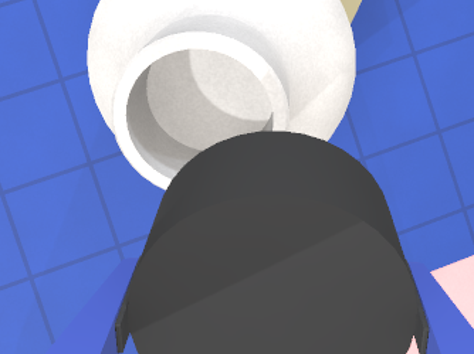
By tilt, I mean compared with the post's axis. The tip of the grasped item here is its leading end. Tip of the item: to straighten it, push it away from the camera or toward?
Away
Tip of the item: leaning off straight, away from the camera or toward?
Toward
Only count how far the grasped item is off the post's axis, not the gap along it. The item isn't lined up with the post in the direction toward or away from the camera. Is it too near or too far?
Too far
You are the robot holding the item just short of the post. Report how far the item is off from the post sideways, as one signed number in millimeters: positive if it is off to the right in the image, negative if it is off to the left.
+20.0 mm
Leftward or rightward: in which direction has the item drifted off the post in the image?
Rightward
